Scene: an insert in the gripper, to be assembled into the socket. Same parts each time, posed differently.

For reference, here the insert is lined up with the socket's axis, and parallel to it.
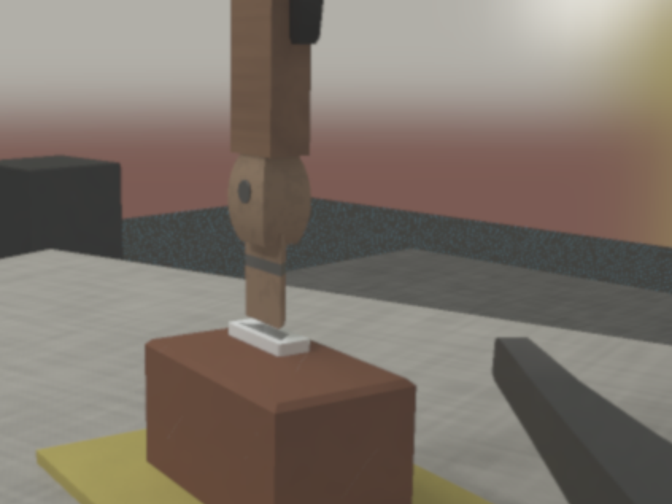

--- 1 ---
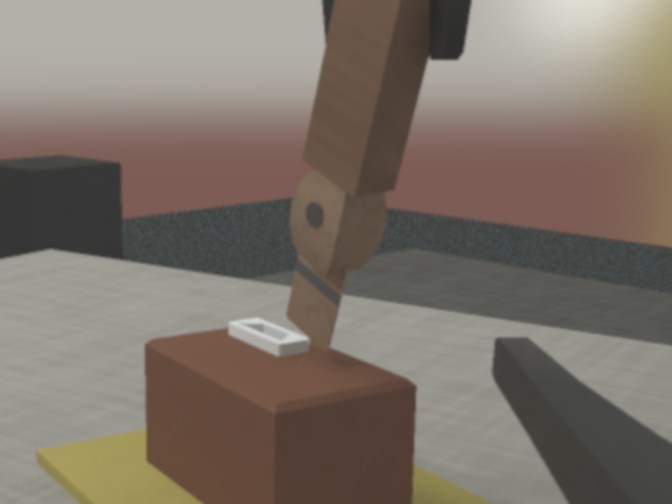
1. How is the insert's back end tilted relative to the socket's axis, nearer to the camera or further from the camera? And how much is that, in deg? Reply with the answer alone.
nearer, 19°
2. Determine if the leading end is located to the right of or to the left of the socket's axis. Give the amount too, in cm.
right, 1.07 cm
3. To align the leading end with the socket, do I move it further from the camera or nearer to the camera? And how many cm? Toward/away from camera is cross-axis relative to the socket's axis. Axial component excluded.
further, 1.38 cm
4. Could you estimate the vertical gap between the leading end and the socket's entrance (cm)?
0.31 cm

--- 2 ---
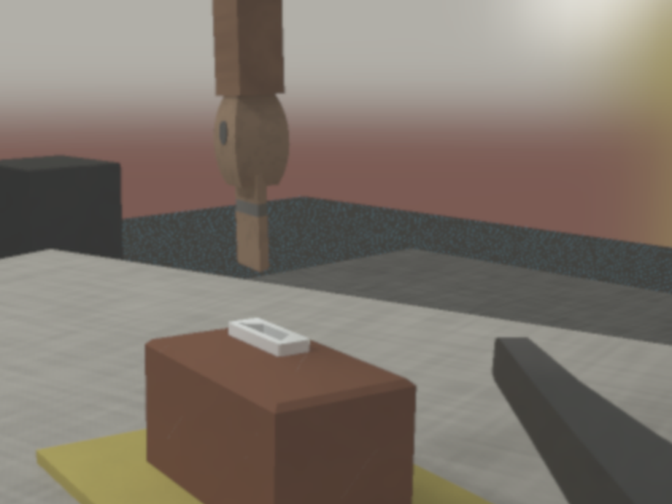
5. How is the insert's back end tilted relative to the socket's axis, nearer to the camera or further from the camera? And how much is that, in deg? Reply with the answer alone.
further, 2°
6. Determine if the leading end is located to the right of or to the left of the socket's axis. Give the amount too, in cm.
left, 0.34 cm
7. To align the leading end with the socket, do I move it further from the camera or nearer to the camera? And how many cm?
nearer, 0.04 cm
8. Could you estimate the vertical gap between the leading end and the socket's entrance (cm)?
1.66 cm
